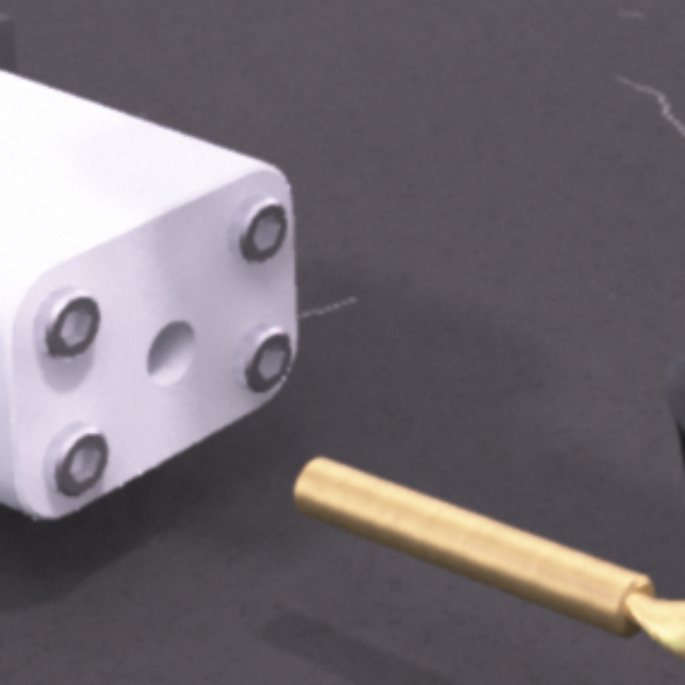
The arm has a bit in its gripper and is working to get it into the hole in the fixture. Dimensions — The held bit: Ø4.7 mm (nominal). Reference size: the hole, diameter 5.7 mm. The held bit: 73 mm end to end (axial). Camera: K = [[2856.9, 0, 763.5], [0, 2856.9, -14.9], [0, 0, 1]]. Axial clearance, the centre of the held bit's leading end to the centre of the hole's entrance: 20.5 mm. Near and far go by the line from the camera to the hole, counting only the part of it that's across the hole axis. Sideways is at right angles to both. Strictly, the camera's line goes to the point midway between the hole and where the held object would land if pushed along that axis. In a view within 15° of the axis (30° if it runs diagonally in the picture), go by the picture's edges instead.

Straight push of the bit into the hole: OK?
Not yet. Shift the bit 5.5 mm toward the top of the picture and 2.2 mm to the far side. Then guide it straight in.
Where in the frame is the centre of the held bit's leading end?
[310, 485]
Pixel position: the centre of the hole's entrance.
[171, 352]
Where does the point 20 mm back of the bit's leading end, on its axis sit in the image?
[506, 558]
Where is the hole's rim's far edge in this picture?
[191, 361]
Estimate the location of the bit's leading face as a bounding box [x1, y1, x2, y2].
[294, 462, 327, 508]
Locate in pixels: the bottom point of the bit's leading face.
[301, 507]
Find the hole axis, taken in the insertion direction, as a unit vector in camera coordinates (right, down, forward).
[-0.82, -0.22, 0.52]
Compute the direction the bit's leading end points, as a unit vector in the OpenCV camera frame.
[-0.82, -0.18, 0.53]
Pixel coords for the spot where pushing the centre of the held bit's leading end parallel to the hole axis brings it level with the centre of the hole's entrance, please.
[128, 408]
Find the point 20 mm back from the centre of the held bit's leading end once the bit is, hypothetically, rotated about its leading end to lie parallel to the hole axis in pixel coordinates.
[506, 568]
